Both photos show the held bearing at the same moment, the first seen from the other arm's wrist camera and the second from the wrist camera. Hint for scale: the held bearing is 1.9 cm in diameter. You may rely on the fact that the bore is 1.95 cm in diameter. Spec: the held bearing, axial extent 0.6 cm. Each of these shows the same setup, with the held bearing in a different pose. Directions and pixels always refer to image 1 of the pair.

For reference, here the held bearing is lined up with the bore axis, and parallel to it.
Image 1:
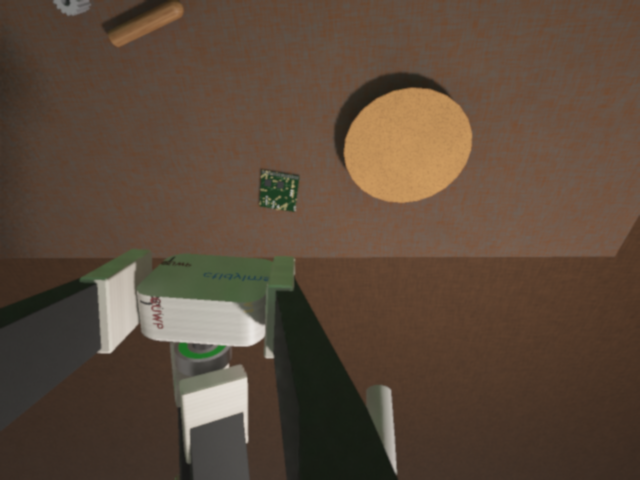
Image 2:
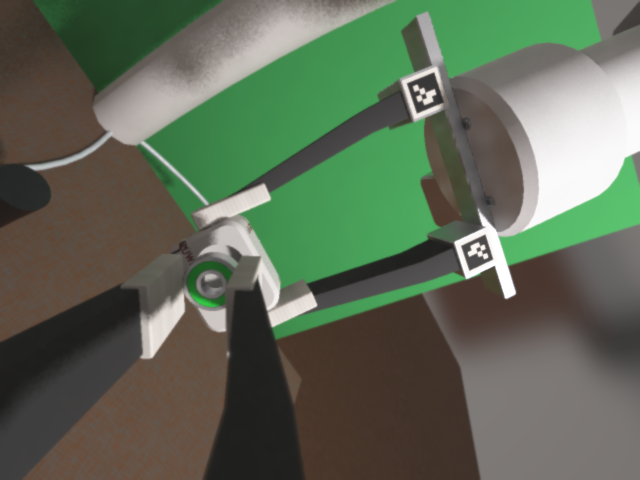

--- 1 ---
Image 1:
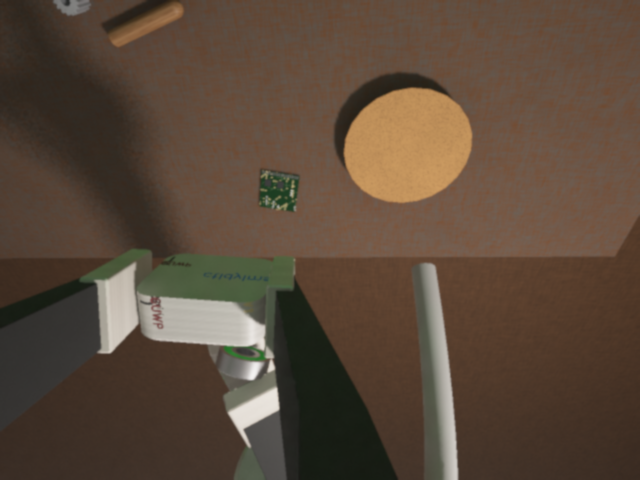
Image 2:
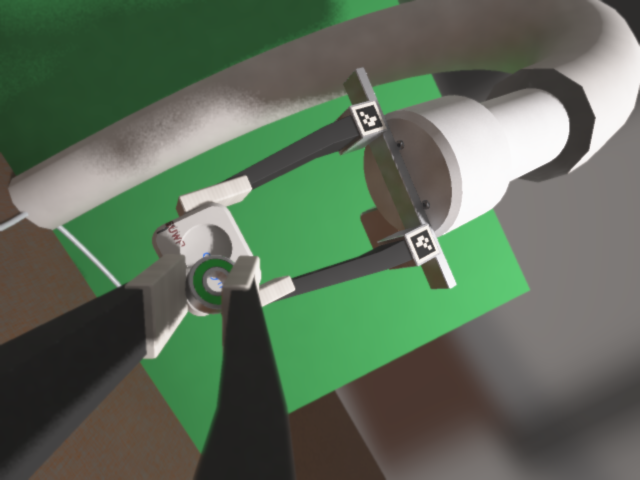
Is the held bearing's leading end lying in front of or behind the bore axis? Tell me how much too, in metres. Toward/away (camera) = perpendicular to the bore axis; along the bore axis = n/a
0.001 m behind
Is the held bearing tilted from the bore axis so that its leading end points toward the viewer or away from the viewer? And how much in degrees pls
19° away
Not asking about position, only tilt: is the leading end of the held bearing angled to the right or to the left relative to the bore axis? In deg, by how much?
17° right
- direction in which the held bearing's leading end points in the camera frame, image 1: [0.25, -0.97, 0.04]
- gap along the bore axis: 0.016 m

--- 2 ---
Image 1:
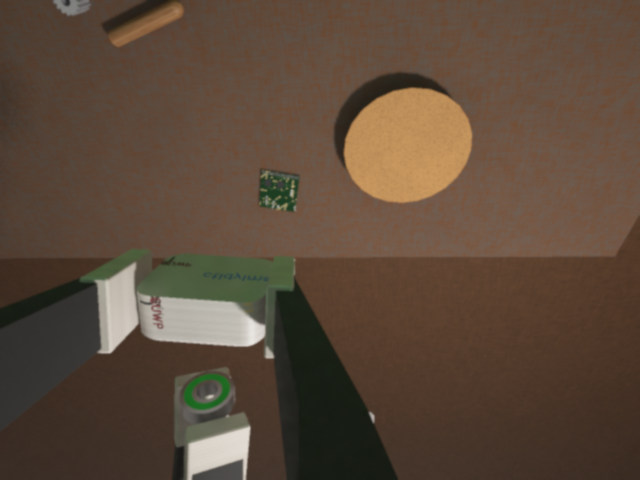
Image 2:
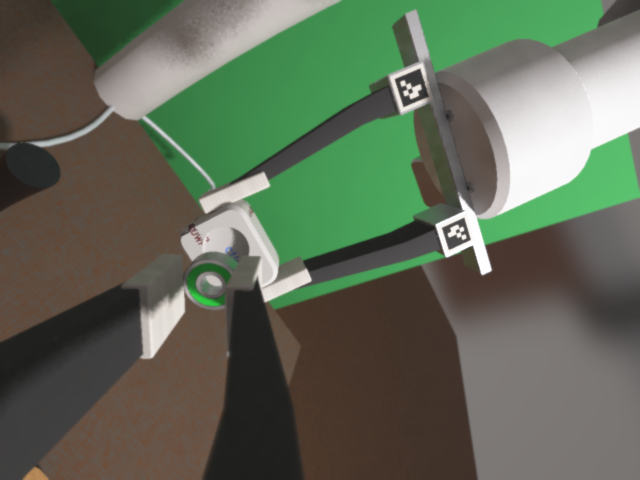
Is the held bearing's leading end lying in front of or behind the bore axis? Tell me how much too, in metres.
0.002 m in front
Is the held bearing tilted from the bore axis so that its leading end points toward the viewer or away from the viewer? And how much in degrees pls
4° toward
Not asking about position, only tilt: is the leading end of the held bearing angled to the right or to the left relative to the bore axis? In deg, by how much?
3° left
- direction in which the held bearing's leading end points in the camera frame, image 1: [0.03, -0.91, -0.42]
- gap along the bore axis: 0.029 m
